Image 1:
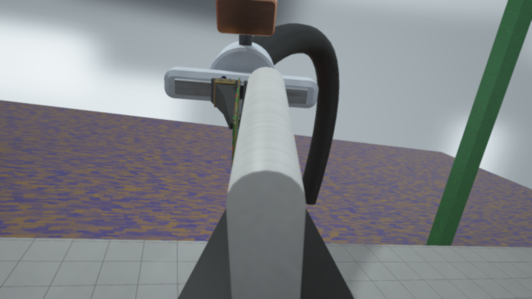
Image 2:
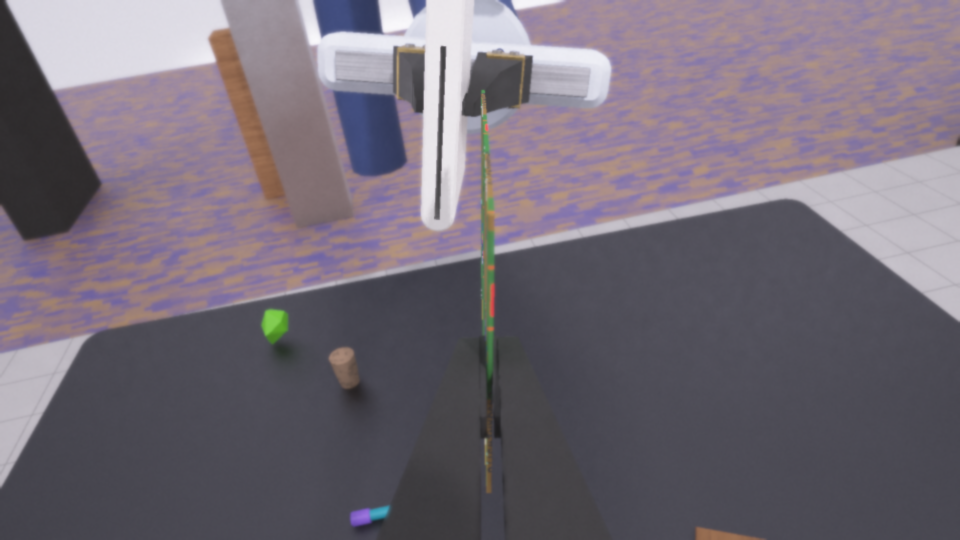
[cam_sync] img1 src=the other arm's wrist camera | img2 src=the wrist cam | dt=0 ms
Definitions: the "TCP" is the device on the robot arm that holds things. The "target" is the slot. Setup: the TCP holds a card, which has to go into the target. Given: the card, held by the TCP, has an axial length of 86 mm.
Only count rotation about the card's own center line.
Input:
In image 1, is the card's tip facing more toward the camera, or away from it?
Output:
Toward
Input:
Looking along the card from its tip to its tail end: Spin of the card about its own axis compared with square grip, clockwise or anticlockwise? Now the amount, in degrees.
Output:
1 degree anticlockwise
